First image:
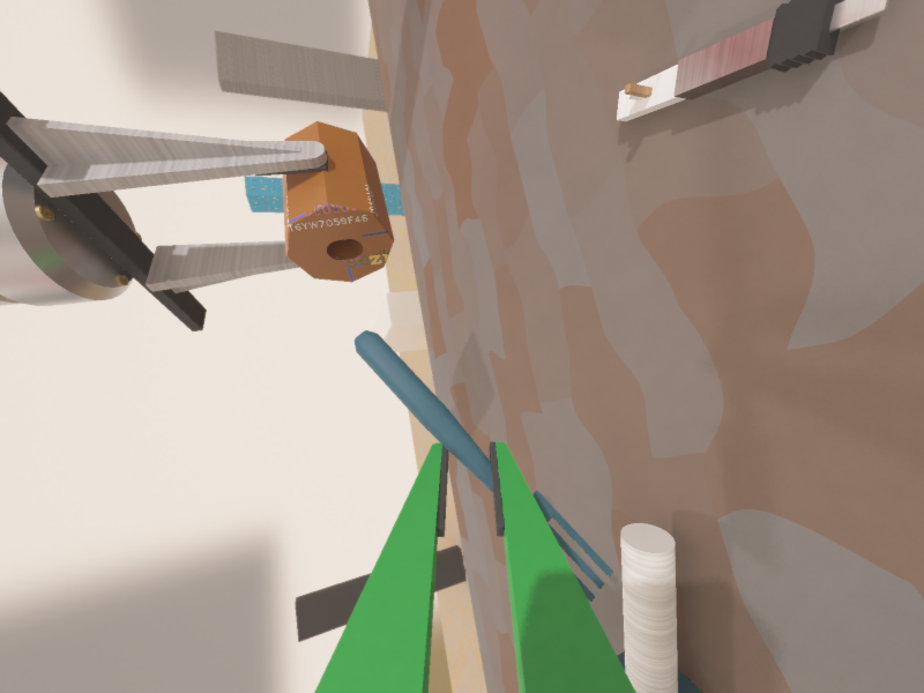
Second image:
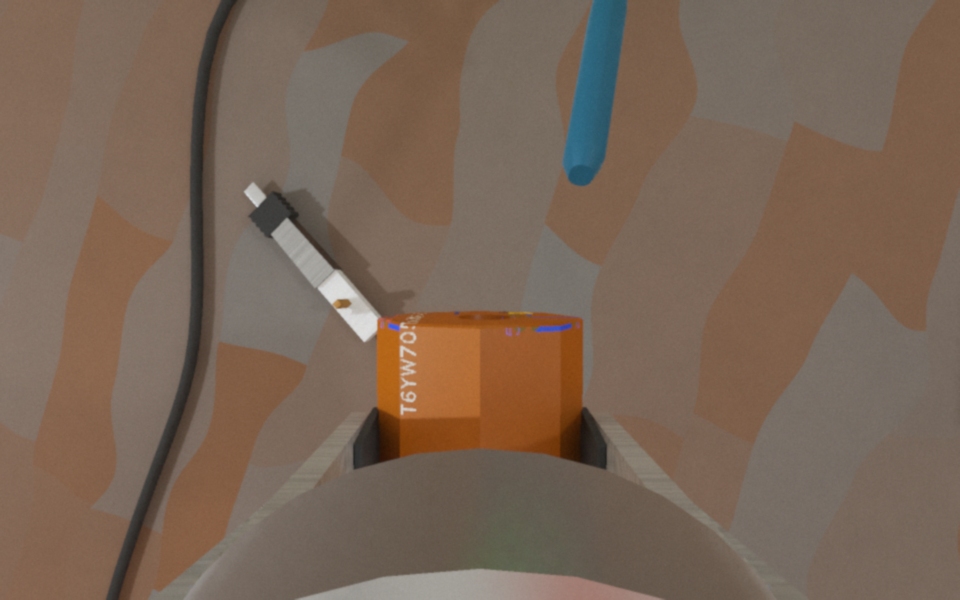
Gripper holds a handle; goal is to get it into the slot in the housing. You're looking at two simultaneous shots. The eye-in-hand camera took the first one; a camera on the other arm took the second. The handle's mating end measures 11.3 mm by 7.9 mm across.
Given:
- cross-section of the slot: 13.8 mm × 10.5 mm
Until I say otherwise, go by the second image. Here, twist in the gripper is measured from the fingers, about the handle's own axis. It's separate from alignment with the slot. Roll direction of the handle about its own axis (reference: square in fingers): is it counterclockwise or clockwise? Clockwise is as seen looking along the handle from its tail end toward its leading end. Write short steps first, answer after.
Across its leading end, its midline runs from (569, 173) to (592, 178)
Square in the fingers, that would run from (569, 171) to (591, 179)
So it's rolled about 10° clockwise
Final answer: clockwise
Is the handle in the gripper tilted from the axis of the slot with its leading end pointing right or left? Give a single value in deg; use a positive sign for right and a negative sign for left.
-9
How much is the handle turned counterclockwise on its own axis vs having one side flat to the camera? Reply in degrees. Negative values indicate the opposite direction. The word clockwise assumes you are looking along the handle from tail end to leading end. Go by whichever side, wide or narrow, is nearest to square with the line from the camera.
+8
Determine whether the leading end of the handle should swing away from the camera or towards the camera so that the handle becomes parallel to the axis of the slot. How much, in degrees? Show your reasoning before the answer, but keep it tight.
If it were straight, the handle would be seen about 96° from end-on
It's seen about 128° from end-on
Its tail end leans 128 - 96 = 32° away from the camera, so its leading end points towards the camera
Final answer: 32° away
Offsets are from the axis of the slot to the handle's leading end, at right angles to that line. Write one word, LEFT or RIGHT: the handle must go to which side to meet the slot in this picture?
LEFT
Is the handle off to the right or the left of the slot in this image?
The right
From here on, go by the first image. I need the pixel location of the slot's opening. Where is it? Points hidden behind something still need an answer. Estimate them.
(345, 249)
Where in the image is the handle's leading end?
(360, 335)
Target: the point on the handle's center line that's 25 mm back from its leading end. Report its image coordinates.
(402, 381)
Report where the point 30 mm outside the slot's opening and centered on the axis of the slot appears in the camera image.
(354, 311)
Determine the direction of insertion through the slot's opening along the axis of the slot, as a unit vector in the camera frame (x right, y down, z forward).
[-0.26, -0.85, 0.47]
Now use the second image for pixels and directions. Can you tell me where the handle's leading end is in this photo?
(580, 175)
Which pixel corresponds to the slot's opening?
(484, 317)
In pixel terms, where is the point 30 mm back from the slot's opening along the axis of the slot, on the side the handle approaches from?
(484, 167)
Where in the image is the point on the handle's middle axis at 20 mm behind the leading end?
(593, 100)
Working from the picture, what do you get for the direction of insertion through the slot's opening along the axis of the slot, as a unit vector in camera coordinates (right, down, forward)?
[0.00, 1.00, 0.05]
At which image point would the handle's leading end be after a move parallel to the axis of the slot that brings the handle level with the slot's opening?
(580, 317)
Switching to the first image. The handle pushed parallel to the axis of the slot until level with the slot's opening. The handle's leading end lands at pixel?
(352, 282)
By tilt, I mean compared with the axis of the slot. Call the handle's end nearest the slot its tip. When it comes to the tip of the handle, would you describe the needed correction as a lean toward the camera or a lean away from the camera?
Away
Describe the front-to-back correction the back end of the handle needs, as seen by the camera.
Leaning toward the camera
